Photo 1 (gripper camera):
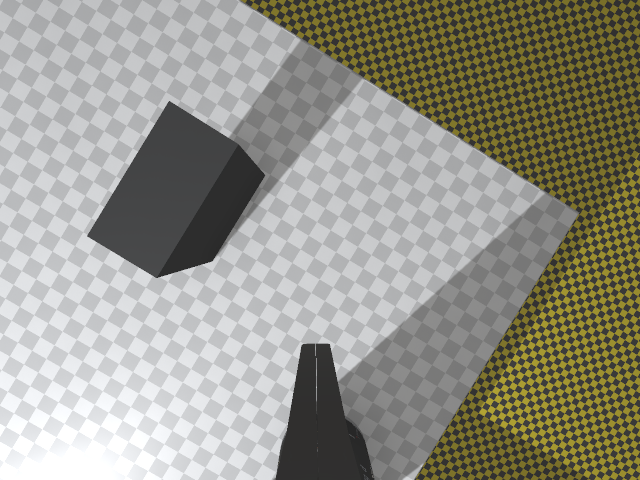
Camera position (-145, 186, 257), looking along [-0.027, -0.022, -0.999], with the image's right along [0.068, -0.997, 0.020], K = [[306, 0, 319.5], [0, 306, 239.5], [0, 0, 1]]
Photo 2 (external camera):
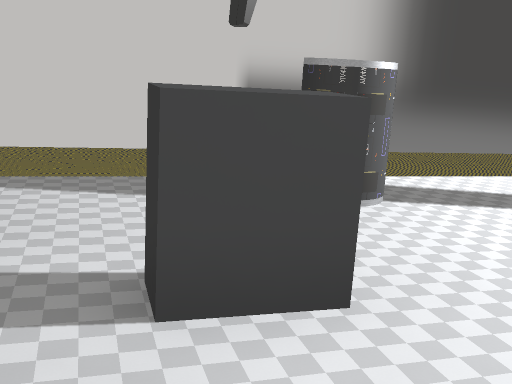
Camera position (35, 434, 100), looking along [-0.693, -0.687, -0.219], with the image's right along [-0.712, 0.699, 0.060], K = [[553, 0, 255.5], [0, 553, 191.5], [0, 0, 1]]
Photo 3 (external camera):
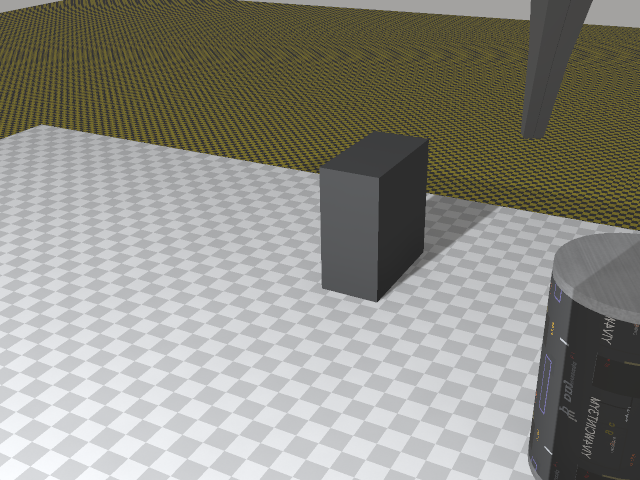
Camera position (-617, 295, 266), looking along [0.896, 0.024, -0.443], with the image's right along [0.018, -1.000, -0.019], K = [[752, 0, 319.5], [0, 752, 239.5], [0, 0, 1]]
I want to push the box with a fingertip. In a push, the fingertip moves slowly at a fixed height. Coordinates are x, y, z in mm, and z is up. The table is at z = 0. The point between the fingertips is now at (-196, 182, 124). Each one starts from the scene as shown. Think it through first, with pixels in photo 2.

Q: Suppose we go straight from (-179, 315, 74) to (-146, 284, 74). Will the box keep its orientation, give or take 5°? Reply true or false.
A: Center of mass: (249, 196)
Path: (414, 140) to (310, 134)
The line of the push goes through the center of mass.
That leaves almost no lever to turn it.
Answer: true

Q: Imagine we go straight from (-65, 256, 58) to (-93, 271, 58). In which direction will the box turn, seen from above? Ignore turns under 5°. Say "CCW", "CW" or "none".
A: Center of mass: (249, 196)
Path: (102, 177) to (190, 177)
Looking along the push, its line passes 19 mm right of the center of mass.
Pushing on the right turns it counterclockwise.
Answer: CCW

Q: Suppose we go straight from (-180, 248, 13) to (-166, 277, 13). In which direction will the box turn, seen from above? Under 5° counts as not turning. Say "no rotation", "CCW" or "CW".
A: Center of mass: (249, 196)
Path: (289, 236) to (315, 256)
Looking along the push, its line passes 38 mm left of the center of mass.
Pushing on the left turns it clockwise.
Answer: CW

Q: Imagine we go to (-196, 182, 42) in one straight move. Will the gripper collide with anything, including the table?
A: Path of the gripper's tip: (238, 25) to (231, 161)
Height above the table: 124 mm to 42 mm
Nothing is in the way.
Answer: No

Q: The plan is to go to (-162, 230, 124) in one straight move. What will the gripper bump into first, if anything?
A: Path of the gripper's tip: (238, 25) to (253, 18)
Height above the table: 124 mm to 124 mm
Nothing is in the way.
Answer: Nothing

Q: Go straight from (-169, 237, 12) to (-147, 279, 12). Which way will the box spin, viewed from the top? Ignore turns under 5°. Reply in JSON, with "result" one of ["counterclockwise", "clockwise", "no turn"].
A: Center of mass: (249, 196)
Path: (260, 237) to (290, 269)
Looking along the push, its line passes 21 mm left of the center of mass.
Pushing on the left turns it clockwise.
Answer: {"result": "clockwise"}
